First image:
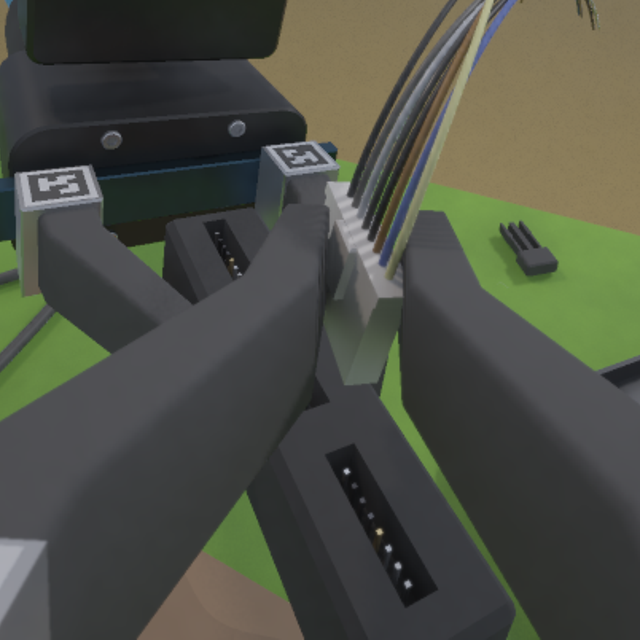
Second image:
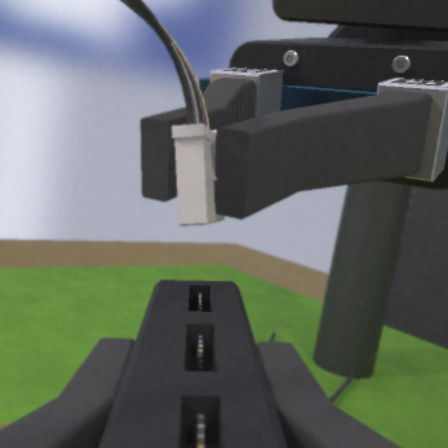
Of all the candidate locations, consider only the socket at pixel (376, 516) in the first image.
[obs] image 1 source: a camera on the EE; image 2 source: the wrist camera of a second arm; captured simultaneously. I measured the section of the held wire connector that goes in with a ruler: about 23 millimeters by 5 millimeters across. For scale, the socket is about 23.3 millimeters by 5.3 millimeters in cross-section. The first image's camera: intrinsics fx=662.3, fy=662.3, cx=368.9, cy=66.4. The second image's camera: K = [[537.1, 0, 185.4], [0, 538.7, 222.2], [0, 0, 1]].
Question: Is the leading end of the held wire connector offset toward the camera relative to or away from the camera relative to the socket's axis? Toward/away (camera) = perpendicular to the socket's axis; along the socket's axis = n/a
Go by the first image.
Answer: away
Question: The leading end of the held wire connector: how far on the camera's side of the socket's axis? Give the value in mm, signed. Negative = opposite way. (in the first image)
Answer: -13.9
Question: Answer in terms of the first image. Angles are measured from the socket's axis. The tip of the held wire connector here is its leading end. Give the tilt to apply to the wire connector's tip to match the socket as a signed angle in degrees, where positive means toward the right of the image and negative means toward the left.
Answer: +6°
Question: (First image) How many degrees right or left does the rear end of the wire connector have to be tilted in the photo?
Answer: 6° left.
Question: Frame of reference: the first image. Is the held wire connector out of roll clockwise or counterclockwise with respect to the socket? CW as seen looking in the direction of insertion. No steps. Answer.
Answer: clockwise
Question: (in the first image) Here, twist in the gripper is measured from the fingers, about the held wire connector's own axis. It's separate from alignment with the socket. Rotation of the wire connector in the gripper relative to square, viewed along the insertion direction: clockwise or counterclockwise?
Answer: Counterclockwise
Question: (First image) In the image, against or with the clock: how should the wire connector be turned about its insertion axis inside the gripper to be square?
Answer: with the clock
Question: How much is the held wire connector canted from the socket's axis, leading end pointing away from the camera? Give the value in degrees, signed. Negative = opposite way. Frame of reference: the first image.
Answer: 2
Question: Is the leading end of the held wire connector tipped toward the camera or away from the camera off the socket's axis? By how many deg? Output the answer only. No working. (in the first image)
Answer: 2 degrees away
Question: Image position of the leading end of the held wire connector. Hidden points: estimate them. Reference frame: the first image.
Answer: [337, 321]
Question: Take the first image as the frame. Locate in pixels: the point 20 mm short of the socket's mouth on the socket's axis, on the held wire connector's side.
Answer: [403, 412]
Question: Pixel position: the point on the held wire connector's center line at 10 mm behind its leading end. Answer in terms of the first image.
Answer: [354, 271]
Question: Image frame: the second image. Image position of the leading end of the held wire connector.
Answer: [204, 222]
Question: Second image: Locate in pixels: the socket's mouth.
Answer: [200, 297]
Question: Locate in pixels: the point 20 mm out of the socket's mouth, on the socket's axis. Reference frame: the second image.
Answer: [202, 211]
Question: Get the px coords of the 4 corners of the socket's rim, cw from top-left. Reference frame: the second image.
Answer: [189, 284], [210, 285], [213, 311], [187, 311]
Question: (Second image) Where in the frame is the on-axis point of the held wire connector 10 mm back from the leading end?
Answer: [201, 171]
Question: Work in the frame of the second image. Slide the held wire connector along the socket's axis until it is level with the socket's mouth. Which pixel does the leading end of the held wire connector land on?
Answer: [202, 321]
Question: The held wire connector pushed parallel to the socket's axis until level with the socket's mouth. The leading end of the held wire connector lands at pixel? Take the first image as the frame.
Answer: [319, 416]
